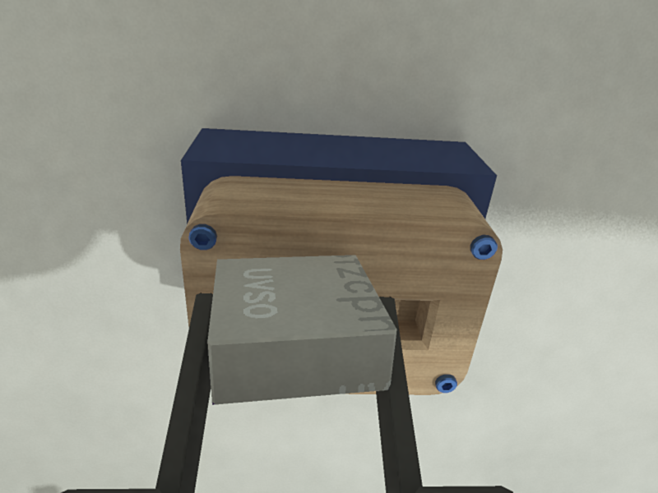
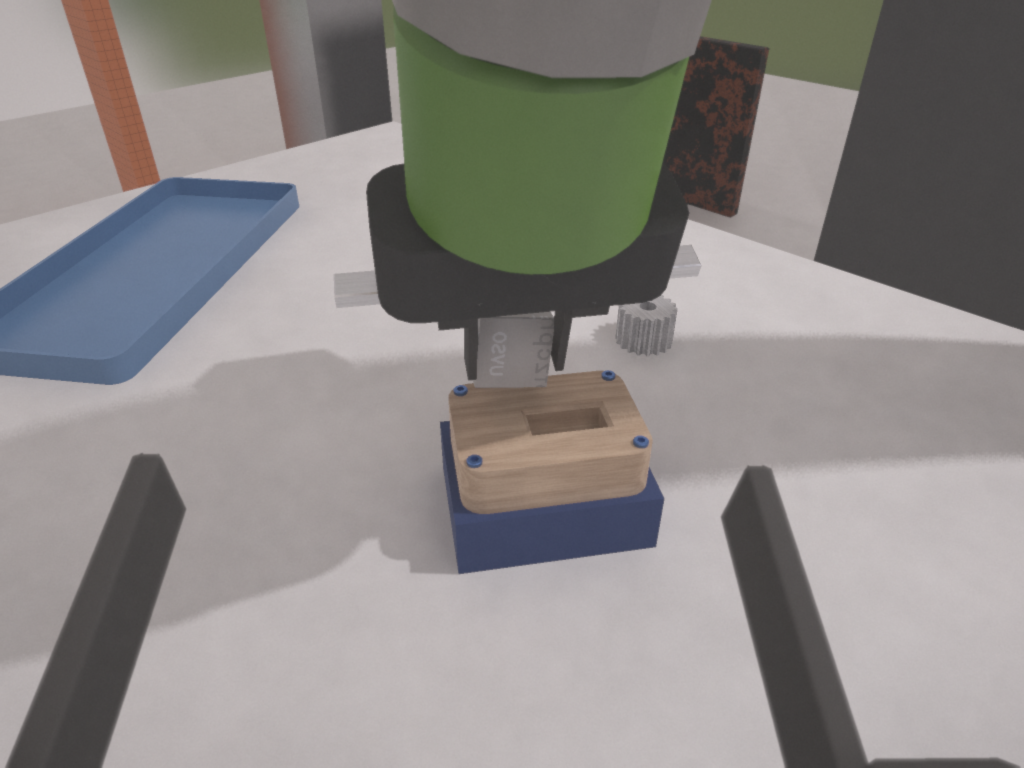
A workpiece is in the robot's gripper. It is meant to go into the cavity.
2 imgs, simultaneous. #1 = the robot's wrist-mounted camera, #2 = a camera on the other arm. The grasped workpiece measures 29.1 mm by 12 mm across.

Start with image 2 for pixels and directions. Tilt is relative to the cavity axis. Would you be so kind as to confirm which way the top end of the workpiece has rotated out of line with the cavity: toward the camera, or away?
Away

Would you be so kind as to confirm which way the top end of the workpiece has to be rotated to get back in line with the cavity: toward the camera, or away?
Toward

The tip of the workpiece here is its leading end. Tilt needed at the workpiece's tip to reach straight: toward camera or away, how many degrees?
Away, 9.3°

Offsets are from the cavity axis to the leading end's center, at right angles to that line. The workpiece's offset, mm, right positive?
-24 mm

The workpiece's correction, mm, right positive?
24 mm

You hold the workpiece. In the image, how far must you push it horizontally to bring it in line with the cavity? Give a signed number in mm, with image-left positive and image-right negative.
-24 mm

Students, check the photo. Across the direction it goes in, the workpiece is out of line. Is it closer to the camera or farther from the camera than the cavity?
Farther

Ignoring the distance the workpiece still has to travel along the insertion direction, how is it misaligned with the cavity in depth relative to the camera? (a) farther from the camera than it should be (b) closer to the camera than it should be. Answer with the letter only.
a

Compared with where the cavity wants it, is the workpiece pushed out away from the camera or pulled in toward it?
Pushed out

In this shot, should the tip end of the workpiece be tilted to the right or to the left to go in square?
It should be tilted to the right.
